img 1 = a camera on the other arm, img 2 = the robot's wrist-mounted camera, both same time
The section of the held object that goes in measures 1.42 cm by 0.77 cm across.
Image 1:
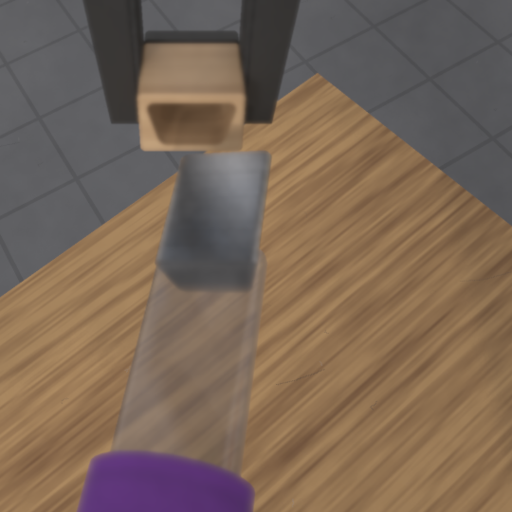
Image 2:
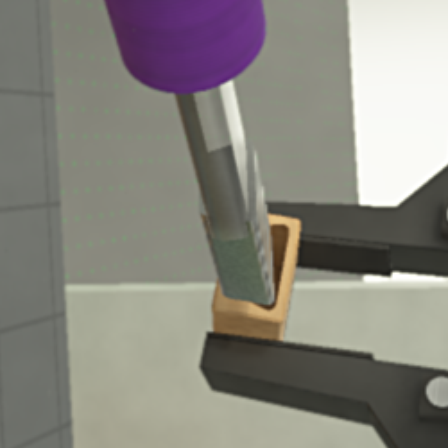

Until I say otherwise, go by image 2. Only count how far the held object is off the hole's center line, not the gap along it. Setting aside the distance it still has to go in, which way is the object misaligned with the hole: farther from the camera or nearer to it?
Nearer
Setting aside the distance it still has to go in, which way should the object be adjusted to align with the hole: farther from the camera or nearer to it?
Farther
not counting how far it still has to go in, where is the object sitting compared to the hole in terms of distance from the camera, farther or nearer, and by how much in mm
nearer, 6 mm
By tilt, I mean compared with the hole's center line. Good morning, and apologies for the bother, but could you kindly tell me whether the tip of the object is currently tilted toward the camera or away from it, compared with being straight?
Toward
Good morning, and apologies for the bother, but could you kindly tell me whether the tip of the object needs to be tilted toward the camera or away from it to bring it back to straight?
Away
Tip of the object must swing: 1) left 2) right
1
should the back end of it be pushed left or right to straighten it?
right
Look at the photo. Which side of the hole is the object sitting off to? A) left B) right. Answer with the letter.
A
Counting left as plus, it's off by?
1 mm
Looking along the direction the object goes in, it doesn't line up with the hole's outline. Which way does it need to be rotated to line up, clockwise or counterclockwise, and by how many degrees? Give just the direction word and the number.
clockwise 13
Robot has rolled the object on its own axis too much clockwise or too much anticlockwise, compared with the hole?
anticlockwise
